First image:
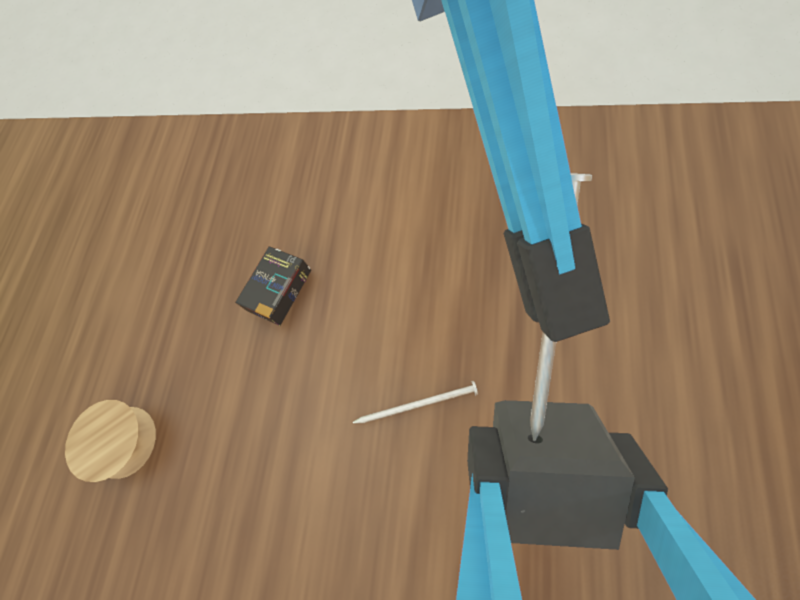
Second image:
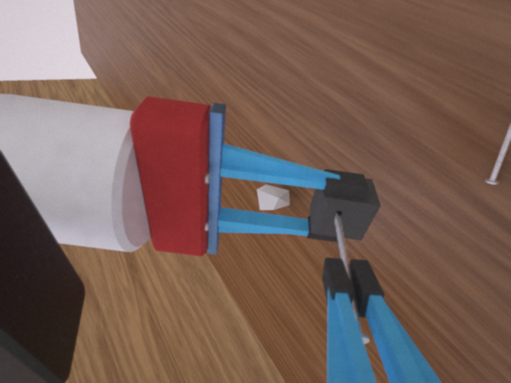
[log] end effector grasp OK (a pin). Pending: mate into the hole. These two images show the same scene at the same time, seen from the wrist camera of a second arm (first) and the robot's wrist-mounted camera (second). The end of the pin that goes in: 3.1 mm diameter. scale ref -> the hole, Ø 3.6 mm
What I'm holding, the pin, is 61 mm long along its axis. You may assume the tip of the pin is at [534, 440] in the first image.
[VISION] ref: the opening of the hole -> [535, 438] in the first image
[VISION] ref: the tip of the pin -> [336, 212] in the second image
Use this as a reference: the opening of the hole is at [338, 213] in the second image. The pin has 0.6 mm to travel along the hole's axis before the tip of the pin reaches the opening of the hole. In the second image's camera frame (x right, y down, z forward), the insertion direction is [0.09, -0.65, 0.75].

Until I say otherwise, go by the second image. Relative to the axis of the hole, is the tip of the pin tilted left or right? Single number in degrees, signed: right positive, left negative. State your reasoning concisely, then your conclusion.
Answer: Tip at [336, 212]
50 mm back along its center line: [353, 311]
If it were straight, that would be at [351, 309]
The difference has a component of 1.5 px right
At about 2.81 px/mm, that's 1.5 / 2.81 = 0.5 mm
Its rear end leans asin(0.5 / 50) = 1° that way, so its tip points left
Answer: -1
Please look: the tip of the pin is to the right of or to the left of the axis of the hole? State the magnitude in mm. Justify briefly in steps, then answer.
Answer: Tip at [336, 212], hole at [338, 213]
Gap along the axis ≈ 0.6 mm
Pushed straight in, it lands at [336, 212]
Its miss has a component of 2.2 px left
Scale that way ≈ 2.08 px/mm
Offset = 2.2 / 2.08 = 1.1 mm
Answer: Left, 1.1 mm
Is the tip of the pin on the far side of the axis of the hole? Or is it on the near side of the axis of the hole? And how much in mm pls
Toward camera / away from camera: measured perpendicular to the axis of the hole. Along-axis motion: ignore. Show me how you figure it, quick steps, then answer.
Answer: The second image: tip at [336, 212], hole at [338, 213]
The first image: tip at [534, 440], hole at [535, 438]
Let g be the gap along the axis, d the offset away from the second image's camera, and s the offset to the right in the second image
s ≈ -1.1 mm
In the second image it looks -0.3 mm out along the axis: 0.72 g + 0.7 d = -0.3
In the first image it looks -0.2 mm across the axis (right is positive): 0.78 d - 0.62 s = -0.2
Solving: g = 0.7 mm, d = -1.1 mm
Answer: Near side, 1.1 mm
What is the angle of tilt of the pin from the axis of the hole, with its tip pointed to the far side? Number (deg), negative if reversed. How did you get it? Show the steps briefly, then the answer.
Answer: Tip at [336, 212]
50 mm back along its center line: [353, 311]
If it were straight, that would be at [351, 309]
The difference has a component of 2.3 px to the far side
At about 1.35 px/mm, that's 2.3 / 1.35 = 1.7 mm
Its rear end leans asin(1.7 / 50) = 2° that way, so its tip points to the near side
Answer: -2
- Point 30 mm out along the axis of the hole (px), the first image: [549, 322]
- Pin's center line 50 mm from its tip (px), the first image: [565, 228]
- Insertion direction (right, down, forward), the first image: [-0.01, 0.94, 0.33]
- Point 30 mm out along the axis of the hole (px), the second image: [347, 263]
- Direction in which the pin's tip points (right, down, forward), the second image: [0.07, -0.68, 0.73]
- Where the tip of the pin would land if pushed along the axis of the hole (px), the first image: [534, 442]
